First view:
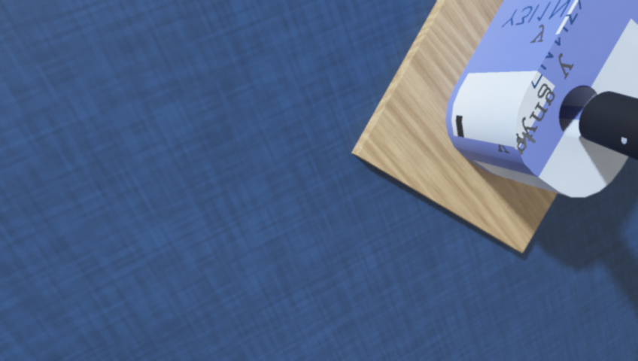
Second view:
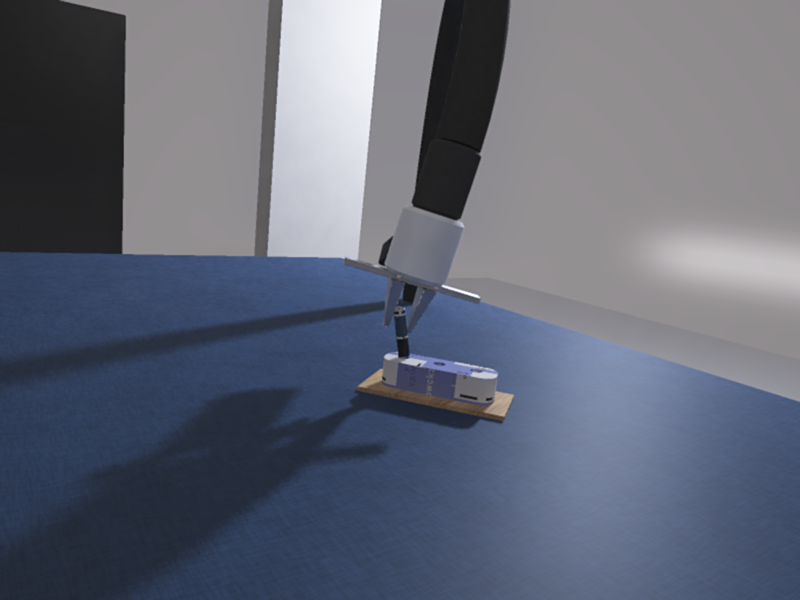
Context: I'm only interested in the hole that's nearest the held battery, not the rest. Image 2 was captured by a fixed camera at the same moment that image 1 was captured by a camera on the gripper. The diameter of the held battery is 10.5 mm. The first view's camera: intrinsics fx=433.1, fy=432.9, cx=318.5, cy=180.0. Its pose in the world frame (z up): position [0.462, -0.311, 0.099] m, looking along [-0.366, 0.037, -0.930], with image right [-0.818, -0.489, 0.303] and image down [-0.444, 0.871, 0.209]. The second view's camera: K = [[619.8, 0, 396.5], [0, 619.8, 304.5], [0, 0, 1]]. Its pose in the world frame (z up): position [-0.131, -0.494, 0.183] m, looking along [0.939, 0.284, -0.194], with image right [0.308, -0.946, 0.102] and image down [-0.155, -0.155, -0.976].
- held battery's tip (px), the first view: (598, 115)
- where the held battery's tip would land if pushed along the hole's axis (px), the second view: (403, 357)
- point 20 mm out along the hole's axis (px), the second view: (406, 335)
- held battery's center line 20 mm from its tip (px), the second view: (401, 334)
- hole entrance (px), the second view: (403, 357)
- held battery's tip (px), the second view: (404, 355)
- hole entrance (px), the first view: (579, 112)
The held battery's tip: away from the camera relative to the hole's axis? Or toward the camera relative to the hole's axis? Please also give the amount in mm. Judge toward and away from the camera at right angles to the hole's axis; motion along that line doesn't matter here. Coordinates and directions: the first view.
away, 3 mm
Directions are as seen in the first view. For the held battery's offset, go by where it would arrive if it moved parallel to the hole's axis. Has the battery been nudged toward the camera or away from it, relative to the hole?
Away from it
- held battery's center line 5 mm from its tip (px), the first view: (619, 122)
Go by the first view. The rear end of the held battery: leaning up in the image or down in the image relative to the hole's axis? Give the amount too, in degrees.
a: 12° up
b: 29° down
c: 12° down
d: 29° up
c
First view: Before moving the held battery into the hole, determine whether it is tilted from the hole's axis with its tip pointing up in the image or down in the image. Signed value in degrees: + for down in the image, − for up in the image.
-12
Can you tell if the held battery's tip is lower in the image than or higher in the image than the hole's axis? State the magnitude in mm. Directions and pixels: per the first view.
0 mm
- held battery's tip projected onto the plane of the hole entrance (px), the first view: (589, 115)
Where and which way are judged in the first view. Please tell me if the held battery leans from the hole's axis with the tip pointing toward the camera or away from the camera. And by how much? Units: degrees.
away, 1°
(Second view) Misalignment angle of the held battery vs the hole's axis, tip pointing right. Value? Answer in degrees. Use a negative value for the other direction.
12
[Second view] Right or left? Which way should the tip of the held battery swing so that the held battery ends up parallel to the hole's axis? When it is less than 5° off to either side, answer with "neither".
left
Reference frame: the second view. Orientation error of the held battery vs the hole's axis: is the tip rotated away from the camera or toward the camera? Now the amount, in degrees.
away, 2°
